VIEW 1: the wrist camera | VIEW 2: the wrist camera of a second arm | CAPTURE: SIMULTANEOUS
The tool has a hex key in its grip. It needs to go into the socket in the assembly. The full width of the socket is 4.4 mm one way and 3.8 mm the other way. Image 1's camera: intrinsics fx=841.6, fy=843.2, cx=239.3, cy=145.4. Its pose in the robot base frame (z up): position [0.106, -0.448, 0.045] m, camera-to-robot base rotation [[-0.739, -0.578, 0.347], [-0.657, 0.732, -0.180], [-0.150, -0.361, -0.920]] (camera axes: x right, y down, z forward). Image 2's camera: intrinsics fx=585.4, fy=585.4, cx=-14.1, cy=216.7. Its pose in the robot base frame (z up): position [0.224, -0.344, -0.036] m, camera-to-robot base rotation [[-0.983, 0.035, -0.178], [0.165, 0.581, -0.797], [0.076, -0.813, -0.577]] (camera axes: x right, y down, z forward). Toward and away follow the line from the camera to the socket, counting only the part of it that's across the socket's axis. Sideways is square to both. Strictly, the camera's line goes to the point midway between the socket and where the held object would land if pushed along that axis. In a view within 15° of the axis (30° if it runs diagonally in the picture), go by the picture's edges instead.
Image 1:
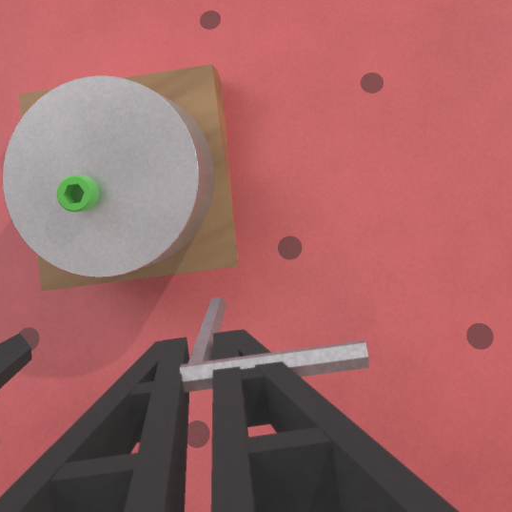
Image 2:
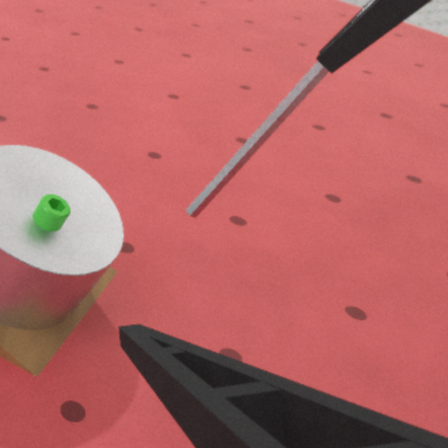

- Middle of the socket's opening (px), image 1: (74, 193)
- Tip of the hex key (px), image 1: (217, 305)
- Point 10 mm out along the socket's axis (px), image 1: (57, 193)
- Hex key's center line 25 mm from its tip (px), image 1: (210, 327)
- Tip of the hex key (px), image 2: (191, 213)
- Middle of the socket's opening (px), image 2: (56, 204)
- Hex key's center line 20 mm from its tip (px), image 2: (245, 153)
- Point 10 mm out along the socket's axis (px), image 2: (75, 173)
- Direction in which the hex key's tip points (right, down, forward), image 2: [-0.40, 0.68, 0.61]
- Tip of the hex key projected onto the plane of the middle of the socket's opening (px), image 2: (185, 219)
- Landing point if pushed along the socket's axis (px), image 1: (219, 303)
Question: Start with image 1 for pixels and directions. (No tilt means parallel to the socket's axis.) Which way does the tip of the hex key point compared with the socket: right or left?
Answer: Left
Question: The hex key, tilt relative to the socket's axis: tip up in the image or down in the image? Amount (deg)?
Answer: 1° up
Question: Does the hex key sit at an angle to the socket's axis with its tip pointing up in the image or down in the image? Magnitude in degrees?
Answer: 1° up
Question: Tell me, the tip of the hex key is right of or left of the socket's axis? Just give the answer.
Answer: Right
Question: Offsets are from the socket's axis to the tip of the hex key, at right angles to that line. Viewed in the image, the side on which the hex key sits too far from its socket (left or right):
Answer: Right
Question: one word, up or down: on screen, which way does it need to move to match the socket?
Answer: up
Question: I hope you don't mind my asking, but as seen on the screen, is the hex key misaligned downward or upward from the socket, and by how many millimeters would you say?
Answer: Downward, 21.5 mm
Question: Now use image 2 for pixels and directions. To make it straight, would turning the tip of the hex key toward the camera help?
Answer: No
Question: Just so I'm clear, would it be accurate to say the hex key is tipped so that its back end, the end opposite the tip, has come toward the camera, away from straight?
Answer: No
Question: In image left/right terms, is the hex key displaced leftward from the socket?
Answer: No
